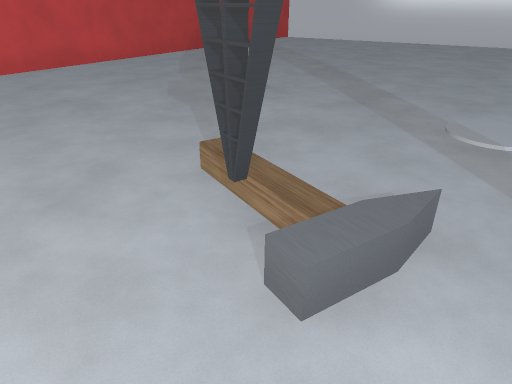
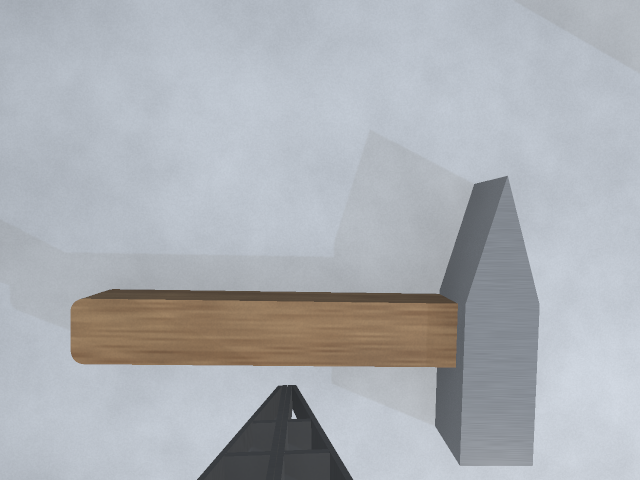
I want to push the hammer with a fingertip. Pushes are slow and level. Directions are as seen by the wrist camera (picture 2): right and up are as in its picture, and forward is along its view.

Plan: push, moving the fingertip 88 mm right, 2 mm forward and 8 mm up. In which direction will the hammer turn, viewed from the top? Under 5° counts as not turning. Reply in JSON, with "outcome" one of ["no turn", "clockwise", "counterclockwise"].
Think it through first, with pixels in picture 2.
The push goes from (287, 396) to (503, 375).
In picture 2, it goes mostly right.
The center of mass is at (465, 338). Projected to the push's height, it's at (476, 346).
The push's line passes below the center of mass.
Pushing right, below the center of mass, turns it counterclockwise.
Answer: {"outcome": "counterclockwise"}
